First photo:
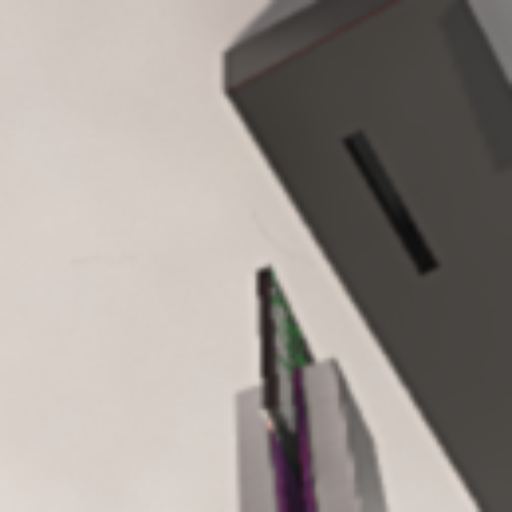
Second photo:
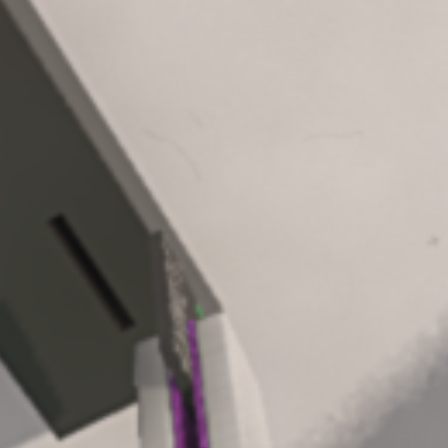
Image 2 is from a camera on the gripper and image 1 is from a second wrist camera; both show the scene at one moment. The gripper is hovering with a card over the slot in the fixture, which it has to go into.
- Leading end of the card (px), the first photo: [298, 341]
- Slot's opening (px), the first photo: [391, 204]
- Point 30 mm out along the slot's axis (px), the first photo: [422, 306]
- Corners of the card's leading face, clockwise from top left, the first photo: [255, 269], [270, 263], [339, 409], [325, 414]
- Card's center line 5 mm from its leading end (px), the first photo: [300, 361]
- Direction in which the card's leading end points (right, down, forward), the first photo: [-0.01, -0.40, 0.92]
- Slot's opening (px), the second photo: [91, 274]
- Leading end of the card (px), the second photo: [186, 296]
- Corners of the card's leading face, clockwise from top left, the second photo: [149, 233], [162, 228], [222, 356], [210, 361]
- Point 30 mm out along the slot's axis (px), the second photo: [88, 375]
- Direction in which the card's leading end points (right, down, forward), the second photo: [-0.03, -0.38, 0.92]
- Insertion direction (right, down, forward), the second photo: [-0.02, -0.39, 0.92]
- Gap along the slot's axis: 22.9 mm
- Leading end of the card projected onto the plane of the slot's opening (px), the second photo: [179, 226]
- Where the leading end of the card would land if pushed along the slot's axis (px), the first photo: [288, 261]

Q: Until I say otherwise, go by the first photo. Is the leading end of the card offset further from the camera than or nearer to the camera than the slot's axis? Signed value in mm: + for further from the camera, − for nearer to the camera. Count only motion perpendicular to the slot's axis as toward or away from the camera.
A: 5.7

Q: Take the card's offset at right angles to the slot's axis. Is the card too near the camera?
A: No

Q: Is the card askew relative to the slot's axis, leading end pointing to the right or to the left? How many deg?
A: 1° right

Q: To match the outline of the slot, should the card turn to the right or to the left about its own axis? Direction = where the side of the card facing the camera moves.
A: Left

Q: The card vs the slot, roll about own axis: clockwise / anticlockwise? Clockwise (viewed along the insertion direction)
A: Clockwise

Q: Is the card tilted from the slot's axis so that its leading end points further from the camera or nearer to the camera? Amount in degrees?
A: 0°
